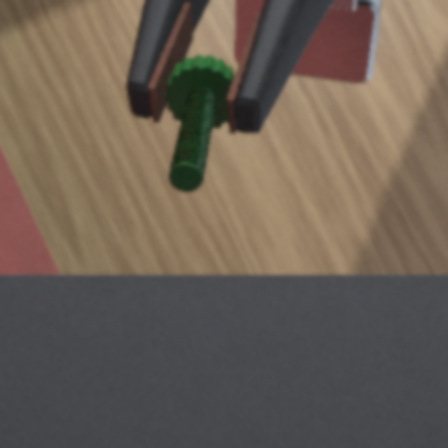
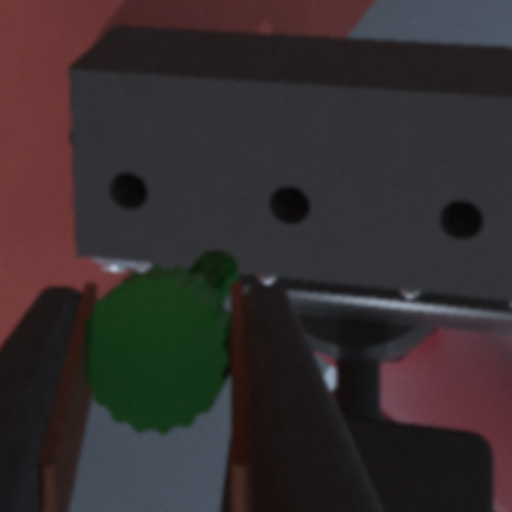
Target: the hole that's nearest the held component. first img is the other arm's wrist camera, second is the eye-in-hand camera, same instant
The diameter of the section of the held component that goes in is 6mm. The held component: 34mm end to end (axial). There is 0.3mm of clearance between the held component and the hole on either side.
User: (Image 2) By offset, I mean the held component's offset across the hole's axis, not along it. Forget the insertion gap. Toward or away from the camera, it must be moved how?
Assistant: Away from the camera
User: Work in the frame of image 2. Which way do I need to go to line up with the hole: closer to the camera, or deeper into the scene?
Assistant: Deeper into the scene.
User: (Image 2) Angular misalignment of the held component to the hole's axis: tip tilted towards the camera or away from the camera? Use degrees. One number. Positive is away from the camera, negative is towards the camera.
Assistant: 17
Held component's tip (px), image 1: (185, 178)
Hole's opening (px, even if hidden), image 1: (205, 325)
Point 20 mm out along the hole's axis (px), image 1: (213, 208)
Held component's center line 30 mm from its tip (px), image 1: (202, 95)
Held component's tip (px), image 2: (217, 272)
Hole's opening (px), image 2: (289, 205)
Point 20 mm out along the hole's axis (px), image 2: (270, 270)
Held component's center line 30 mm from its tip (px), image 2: (162, 343)
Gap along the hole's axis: 30 mm
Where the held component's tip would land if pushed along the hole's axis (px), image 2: (257, 172)
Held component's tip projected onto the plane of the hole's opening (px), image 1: (170, 343)
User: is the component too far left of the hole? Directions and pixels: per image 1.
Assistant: yes
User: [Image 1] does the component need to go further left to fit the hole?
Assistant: no
